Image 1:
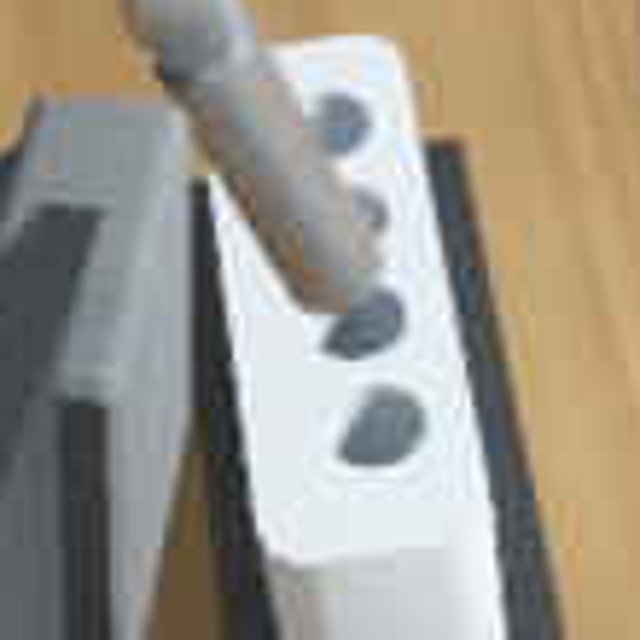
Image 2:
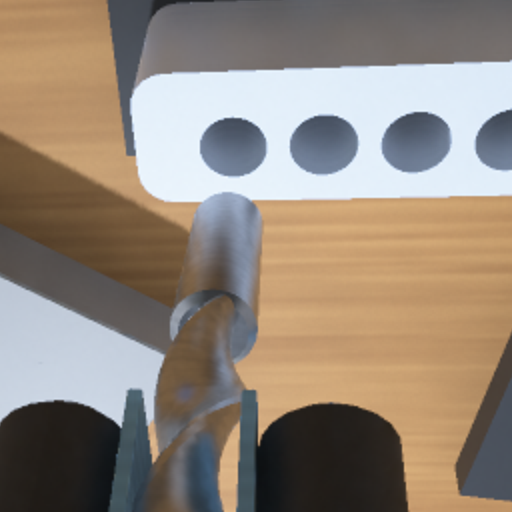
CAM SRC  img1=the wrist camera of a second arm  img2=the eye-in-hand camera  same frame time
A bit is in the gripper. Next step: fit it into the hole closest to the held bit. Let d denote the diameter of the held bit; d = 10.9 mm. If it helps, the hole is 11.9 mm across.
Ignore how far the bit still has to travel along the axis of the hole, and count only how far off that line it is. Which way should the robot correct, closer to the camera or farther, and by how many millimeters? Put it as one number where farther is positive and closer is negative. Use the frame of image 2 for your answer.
+1.3 mm
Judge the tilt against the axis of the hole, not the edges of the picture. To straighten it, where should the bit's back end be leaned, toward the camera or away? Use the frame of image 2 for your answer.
It should be leaned away from the camera.
